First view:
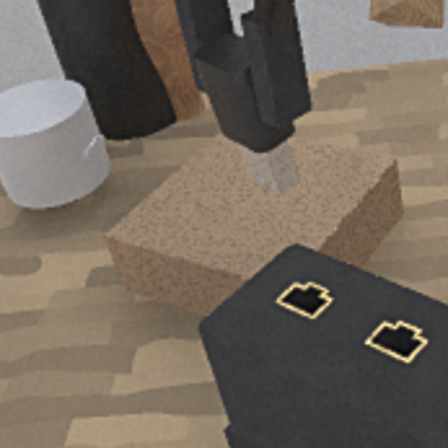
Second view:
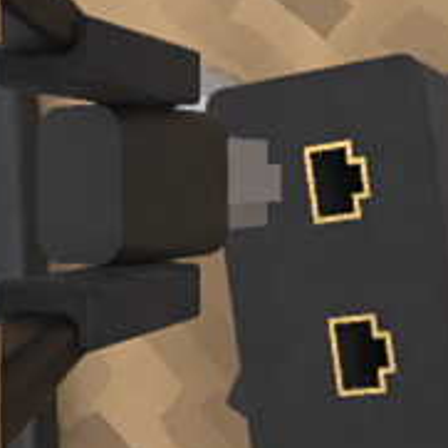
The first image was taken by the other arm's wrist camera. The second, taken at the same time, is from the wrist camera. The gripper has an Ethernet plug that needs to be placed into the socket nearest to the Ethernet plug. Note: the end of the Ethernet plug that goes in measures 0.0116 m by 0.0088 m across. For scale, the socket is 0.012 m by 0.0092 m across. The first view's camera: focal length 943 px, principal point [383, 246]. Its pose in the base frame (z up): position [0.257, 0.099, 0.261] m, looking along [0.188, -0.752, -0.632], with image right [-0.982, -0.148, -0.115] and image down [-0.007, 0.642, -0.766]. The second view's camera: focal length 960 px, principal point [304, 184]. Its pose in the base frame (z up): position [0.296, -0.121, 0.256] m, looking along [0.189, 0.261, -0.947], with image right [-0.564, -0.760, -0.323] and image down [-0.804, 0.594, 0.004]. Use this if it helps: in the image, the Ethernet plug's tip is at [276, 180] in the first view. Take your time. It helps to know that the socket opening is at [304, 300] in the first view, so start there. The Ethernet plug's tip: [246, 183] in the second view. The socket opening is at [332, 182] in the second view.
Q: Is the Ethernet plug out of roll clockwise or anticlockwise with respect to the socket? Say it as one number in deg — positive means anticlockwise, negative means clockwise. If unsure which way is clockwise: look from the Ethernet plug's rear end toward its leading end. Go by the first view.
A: -9

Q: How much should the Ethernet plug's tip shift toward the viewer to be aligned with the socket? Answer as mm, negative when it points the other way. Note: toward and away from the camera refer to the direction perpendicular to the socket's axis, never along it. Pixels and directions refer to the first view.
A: 0

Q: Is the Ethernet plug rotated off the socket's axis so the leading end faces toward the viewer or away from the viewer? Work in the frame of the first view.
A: Away

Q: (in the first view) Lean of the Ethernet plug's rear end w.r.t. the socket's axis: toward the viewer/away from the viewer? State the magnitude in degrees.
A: 3 degrees toward

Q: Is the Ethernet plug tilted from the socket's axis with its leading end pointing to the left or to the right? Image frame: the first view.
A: Right
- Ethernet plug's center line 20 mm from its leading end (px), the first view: [252, 114]
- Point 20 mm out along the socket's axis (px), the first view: [291, 243]
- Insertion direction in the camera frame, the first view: [0.12, 0.77, 0.63]
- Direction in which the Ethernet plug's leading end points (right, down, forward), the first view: [0.19, 0.71, 0.68]
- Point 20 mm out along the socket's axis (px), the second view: [295, 182]
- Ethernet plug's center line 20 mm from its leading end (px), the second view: [167, 183]
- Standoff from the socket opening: 40 mm
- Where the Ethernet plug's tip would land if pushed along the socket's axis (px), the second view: [331, 182]
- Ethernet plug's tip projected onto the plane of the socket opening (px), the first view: [303, 300]
